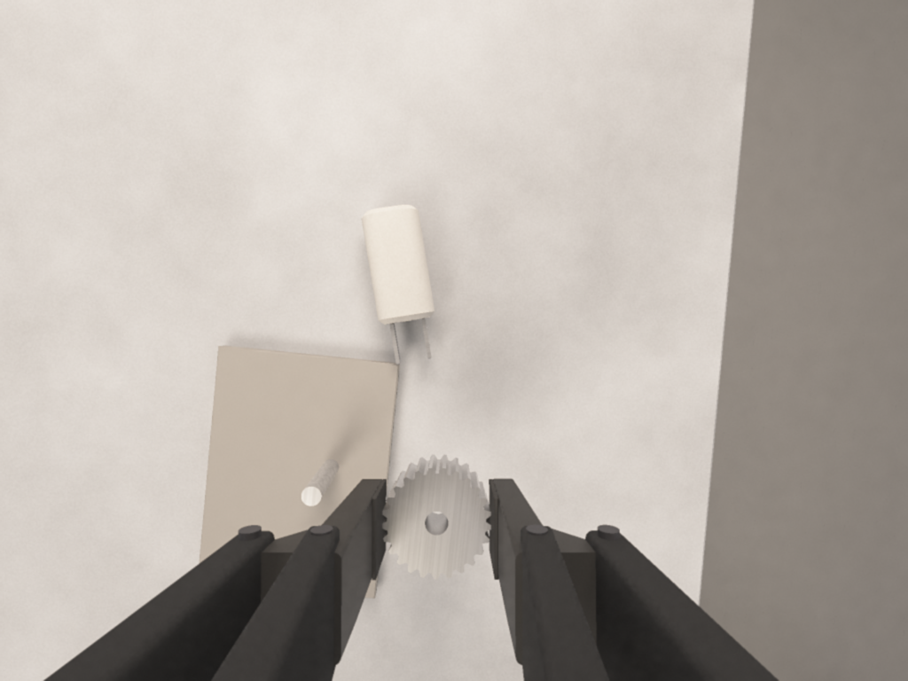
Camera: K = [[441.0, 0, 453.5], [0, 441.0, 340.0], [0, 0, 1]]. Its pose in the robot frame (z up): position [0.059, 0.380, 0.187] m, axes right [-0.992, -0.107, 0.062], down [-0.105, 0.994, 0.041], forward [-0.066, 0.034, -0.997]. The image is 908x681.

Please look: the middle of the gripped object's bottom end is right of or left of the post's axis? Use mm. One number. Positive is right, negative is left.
42.3
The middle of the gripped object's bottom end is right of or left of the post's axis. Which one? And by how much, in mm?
right, 42.3 mm
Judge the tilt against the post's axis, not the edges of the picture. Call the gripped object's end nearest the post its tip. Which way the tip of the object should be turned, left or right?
It should be turned to the left.
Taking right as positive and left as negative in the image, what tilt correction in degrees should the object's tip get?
-4°
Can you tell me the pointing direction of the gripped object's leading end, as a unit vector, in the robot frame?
[-0.07, 0.06, -1.00]
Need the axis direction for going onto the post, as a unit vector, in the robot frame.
[0.00, 0.00, -1.00]
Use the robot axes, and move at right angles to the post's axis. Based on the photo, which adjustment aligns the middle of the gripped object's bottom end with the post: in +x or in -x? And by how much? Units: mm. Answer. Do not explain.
+x, 43.3 mm
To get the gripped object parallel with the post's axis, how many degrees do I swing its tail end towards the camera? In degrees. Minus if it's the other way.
-3
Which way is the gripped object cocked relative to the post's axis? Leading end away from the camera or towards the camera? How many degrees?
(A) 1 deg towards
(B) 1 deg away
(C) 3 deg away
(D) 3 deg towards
C
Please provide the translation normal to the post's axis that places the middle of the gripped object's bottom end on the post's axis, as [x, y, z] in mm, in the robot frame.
[43.3, 1.8, 0.0]
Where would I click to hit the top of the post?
(311,496)
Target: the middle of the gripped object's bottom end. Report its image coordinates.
(438,503)
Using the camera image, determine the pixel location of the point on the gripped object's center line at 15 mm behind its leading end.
(436,519)
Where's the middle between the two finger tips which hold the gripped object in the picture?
(437,514)
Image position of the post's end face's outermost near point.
(314,486)
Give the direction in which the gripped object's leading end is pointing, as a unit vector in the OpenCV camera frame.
[0.00, 0.03, 1.00]
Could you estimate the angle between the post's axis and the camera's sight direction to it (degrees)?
25 deg
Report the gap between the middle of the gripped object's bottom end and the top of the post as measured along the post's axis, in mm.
1.6 mm
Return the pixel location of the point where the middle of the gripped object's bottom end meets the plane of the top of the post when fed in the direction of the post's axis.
(438,501)
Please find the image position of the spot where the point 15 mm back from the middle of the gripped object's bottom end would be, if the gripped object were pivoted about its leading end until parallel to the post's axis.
(439,523)
